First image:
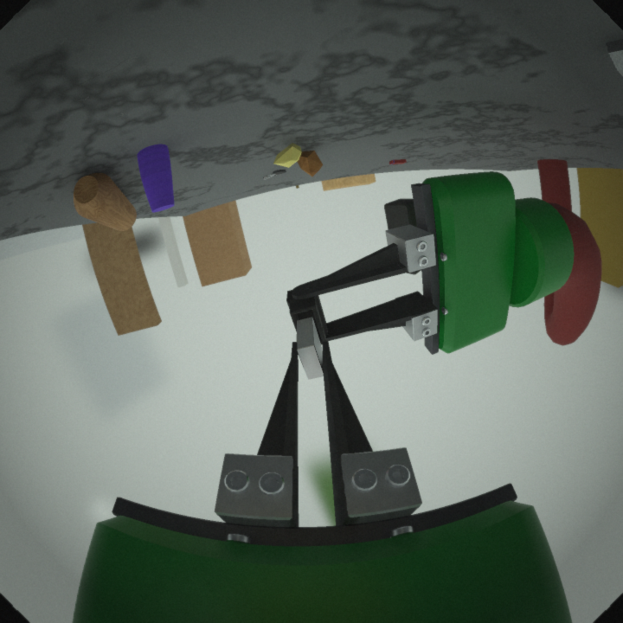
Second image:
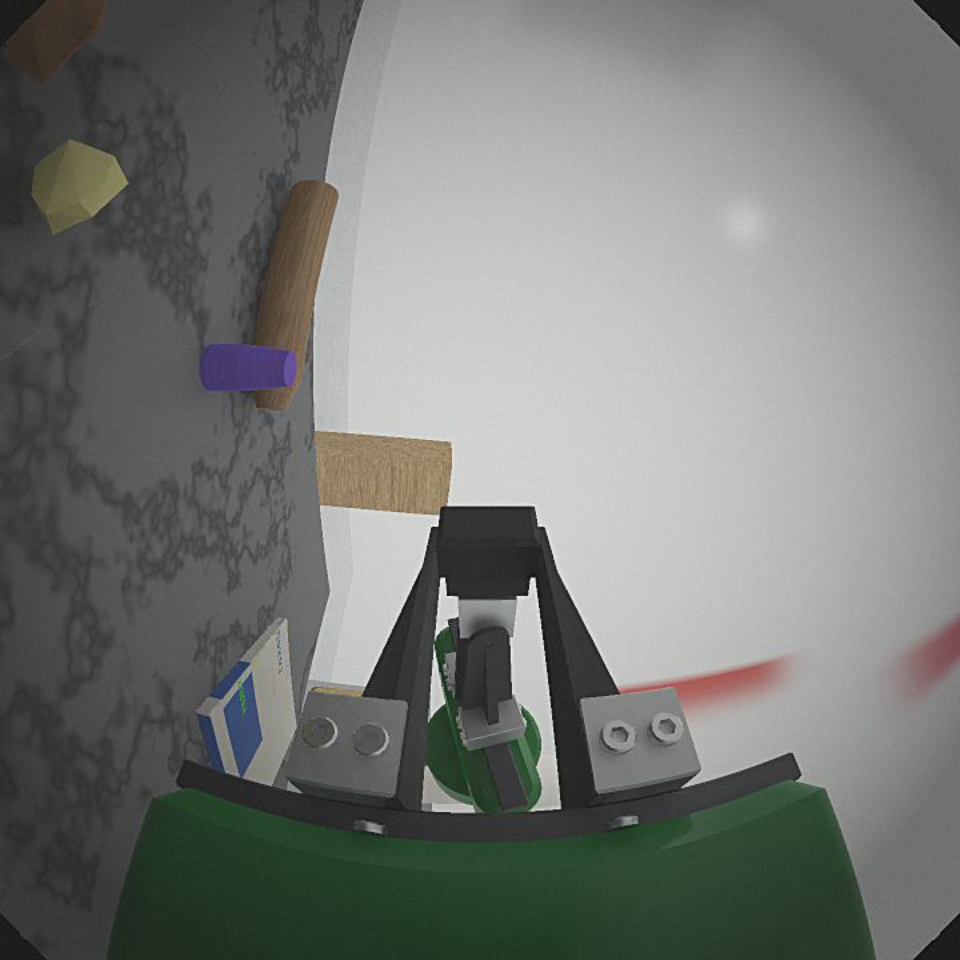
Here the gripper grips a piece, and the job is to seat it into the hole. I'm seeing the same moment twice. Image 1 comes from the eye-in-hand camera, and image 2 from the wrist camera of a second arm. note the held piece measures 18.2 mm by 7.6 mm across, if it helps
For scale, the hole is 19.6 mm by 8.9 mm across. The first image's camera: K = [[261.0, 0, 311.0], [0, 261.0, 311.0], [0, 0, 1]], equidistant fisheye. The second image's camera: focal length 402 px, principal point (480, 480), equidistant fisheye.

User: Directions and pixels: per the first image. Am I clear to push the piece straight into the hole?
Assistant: Yes. It's lined up and straight, so push it straight in.
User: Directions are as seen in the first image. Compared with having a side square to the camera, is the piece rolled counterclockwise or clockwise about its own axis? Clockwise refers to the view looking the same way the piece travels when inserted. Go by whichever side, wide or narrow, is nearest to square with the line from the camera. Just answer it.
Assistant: counterclockwise
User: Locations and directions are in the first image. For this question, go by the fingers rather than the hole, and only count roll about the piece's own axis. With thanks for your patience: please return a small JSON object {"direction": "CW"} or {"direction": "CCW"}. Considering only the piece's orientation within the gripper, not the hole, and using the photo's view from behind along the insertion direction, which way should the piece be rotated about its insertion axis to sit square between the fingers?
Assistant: {"direction": "CW"}
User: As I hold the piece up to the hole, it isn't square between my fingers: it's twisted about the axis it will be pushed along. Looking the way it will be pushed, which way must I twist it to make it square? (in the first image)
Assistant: Clockwise
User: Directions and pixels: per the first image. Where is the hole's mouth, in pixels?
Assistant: (308, 328)
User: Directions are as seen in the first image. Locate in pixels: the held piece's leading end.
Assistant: (309, 333)
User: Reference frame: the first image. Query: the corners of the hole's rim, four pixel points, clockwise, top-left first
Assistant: (294, 314), (312, 310), (321, 341), (305, 345)
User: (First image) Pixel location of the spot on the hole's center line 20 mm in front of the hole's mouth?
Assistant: (309, 353)
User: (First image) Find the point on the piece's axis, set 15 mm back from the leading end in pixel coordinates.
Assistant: (310, 353)
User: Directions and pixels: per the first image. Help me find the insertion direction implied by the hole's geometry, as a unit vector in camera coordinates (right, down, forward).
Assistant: [-0.04, -0.49, 0.87]
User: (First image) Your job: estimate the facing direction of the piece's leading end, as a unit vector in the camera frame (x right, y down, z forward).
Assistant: [-0.03, -0.50, 0.87]
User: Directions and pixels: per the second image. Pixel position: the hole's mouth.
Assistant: (487, 580)
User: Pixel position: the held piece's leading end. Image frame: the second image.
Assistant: (487, 590)
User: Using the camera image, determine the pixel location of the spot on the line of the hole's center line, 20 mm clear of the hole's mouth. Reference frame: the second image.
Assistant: (486, 618)
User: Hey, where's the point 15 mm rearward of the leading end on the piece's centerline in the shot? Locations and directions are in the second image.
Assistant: (486, 617)
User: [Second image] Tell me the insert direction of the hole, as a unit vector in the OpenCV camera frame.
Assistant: [0.00, -0.82, -0.57]
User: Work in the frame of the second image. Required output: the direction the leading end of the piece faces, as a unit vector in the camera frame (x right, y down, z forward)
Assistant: [0.00, -0.82, -0.58]
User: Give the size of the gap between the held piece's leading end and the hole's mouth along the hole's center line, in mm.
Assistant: 4 mm
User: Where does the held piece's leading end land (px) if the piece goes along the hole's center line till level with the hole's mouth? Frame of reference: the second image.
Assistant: (487, 581)
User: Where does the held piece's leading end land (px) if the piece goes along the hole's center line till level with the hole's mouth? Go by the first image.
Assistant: (309, 328)
